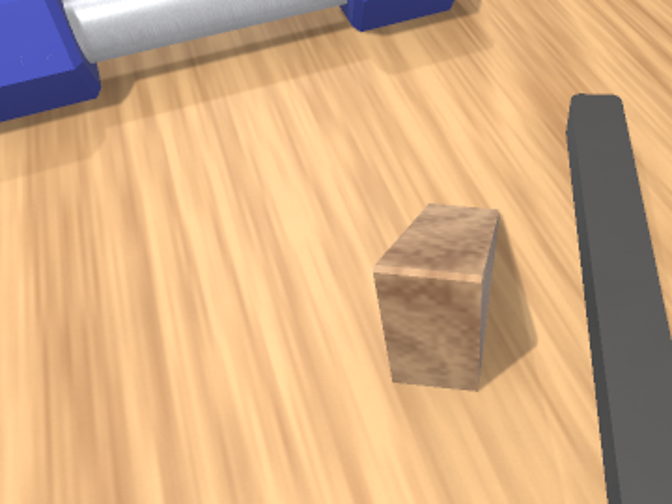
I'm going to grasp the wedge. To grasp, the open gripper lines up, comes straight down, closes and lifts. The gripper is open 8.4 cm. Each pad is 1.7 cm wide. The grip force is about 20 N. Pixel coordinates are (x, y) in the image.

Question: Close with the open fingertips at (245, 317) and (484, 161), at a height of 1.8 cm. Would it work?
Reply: No.
